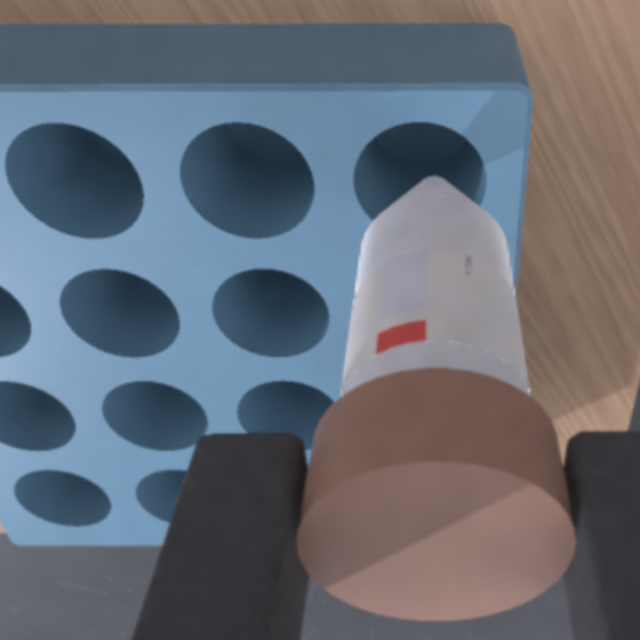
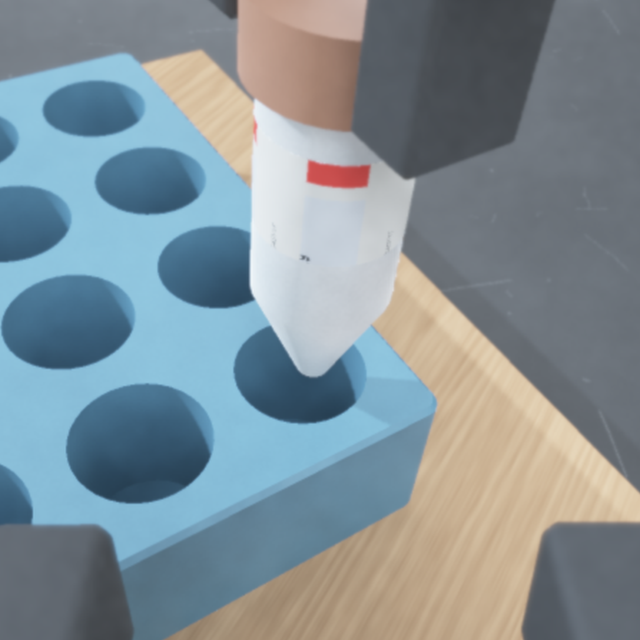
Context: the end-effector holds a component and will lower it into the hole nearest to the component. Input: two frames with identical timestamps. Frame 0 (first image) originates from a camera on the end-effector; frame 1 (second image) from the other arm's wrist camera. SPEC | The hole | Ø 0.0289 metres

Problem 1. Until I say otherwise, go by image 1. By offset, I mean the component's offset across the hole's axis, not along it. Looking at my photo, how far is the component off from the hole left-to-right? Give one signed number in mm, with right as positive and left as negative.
+3.0 mm
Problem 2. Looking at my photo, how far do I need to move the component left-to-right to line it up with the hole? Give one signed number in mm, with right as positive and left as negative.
-3.0 mm
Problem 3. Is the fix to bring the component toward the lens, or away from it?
Away from the lens, 0.9 mm.
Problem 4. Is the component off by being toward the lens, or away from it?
Toward the lens, 0.9 mm.
